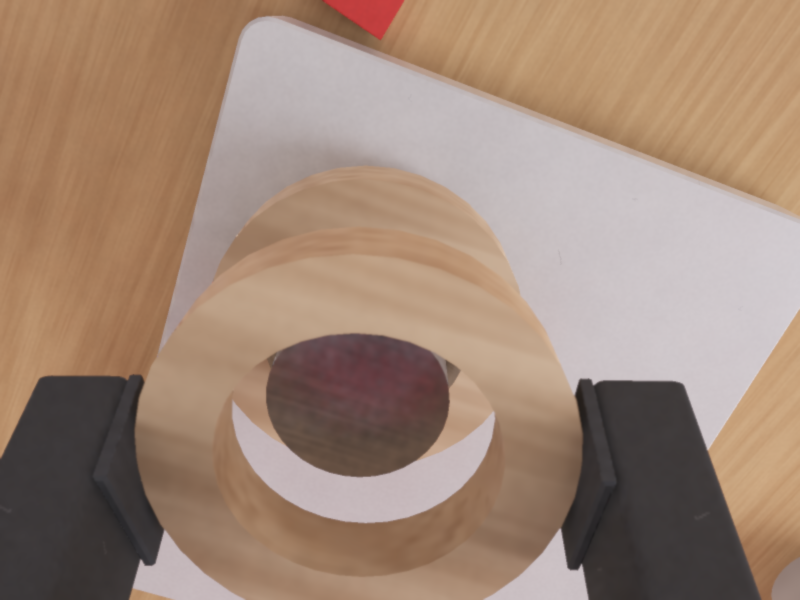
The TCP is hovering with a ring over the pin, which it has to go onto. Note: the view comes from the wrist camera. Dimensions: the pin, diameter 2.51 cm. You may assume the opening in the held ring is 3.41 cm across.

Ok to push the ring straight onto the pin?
Yes. It's lined up and straight, so guide it straight on.
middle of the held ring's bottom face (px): (363, 418)
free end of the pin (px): (357, 401)
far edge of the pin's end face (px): (349, 476)
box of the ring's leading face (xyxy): [163, 226, 563, 571]
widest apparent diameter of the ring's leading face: 401 px
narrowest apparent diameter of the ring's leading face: 342 px
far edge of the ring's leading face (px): (346, 570)
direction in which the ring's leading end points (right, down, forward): [0.01, -0.39, 0.92]
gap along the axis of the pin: 4.5 mm
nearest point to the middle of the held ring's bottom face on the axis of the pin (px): (355, 419)
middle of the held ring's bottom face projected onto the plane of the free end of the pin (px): (365, 400)
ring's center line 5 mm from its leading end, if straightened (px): (361, 440)
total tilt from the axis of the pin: 0 degrees
